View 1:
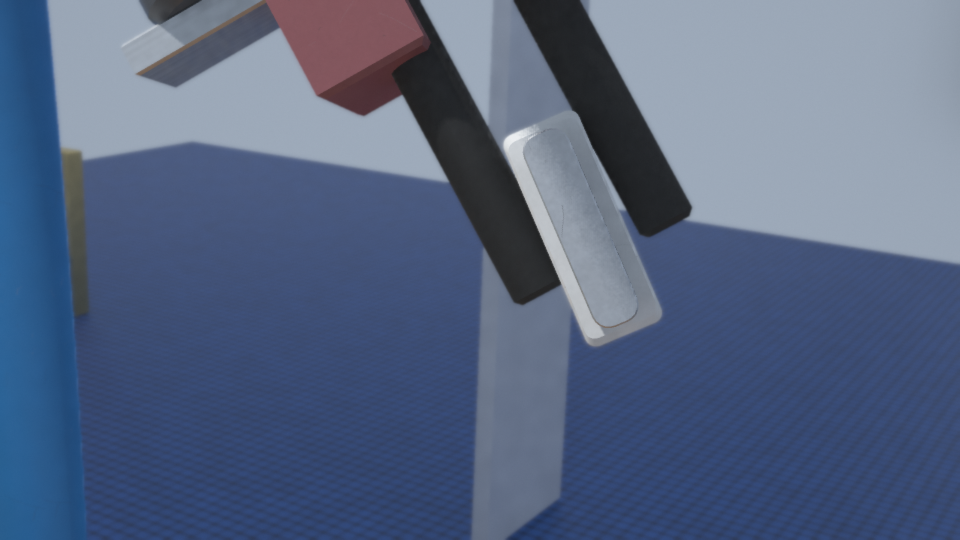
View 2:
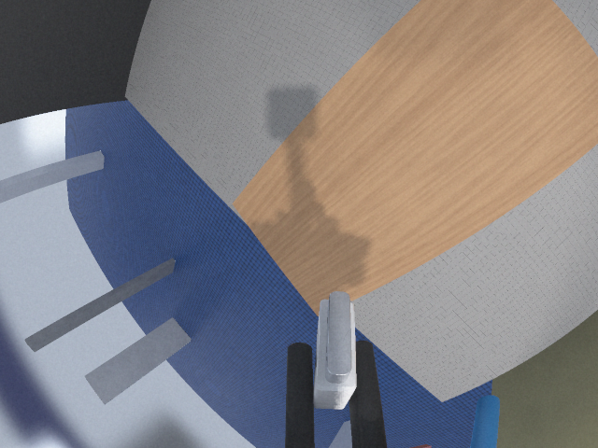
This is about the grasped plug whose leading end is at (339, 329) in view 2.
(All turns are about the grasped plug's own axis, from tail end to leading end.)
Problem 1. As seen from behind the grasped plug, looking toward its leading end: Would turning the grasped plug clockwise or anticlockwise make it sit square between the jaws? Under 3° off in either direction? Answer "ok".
clockwise
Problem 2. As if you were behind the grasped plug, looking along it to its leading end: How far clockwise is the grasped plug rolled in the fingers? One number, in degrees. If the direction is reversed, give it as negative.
-5
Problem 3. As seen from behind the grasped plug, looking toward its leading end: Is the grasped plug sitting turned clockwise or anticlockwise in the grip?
anticlockwise
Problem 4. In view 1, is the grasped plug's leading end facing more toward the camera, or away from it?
toward
